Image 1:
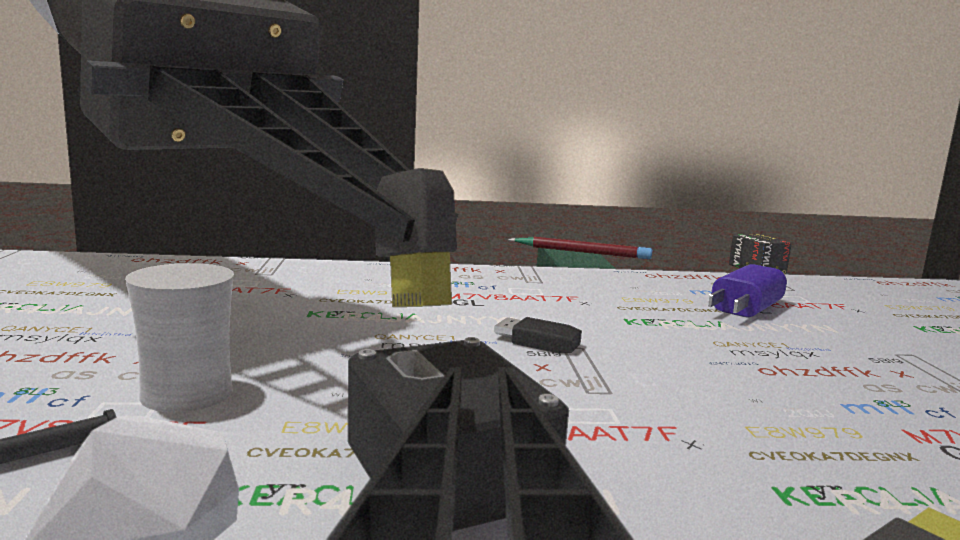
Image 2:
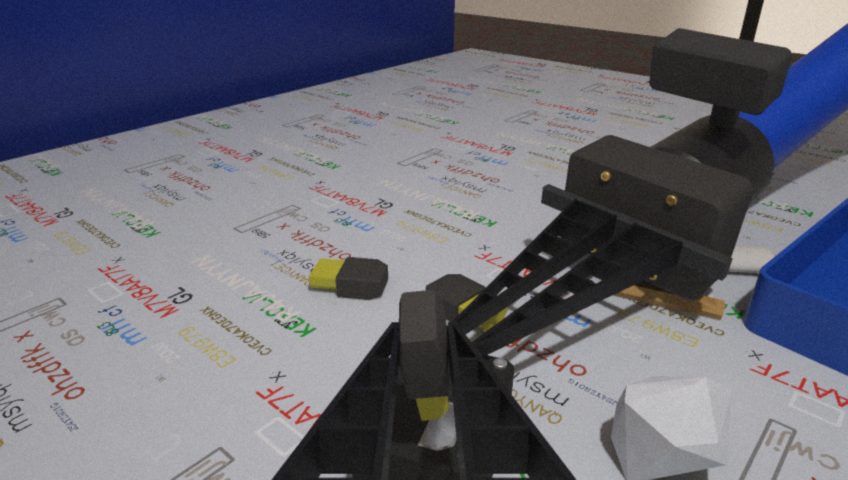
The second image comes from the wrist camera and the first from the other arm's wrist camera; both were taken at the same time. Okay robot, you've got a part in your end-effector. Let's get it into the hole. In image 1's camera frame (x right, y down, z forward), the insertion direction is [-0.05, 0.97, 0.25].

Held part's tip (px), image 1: (418, 306)
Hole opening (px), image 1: (412, 364)
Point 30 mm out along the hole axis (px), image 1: (415, 263)
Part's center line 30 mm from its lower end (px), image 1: (413, 202)
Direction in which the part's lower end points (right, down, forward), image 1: [0.05, 1.00, -0.03]
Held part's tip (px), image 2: (434, 392)
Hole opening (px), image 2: (444, 425)
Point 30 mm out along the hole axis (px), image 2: (446, 353)
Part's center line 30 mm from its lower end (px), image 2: (422, 334)
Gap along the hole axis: 16.4 mm
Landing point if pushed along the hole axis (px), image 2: (434, 430)
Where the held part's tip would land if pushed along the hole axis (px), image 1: (416, 360)
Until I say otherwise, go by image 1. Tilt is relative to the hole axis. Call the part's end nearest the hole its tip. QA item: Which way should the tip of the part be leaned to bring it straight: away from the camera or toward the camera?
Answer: The tip should be leaned 16° away from the camera.
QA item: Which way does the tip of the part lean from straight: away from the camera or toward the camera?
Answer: The tip leans 16° toward the camera.
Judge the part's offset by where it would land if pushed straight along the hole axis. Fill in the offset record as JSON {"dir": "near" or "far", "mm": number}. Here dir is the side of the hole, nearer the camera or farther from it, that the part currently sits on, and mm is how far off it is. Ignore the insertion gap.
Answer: {"dir": "far", "mm": 3.8}
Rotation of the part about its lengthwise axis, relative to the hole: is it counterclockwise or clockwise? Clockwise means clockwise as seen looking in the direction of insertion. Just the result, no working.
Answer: Counterclockwise
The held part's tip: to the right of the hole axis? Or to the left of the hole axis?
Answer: Right
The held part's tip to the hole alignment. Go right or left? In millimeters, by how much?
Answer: Left, 1.2 mm
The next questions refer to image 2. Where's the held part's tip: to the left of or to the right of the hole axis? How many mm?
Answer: Left, 3.3 mm
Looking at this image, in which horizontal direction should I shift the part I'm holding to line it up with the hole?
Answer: To the right.
